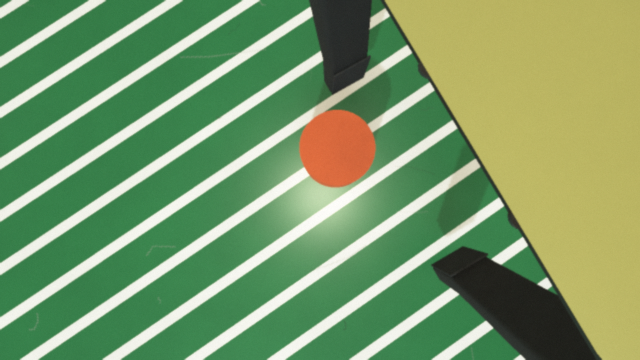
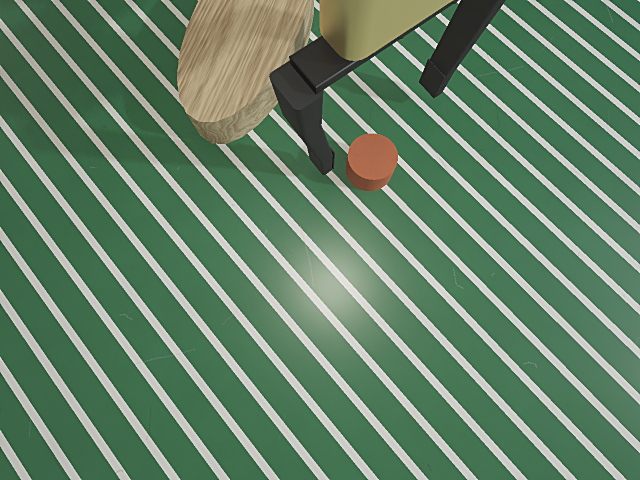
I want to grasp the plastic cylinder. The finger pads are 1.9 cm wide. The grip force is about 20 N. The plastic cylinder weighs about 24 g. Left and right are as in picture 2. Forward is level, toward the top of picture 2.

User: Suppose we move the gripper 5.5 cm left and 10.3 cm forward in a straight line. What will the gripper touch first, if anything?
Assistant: The oval block
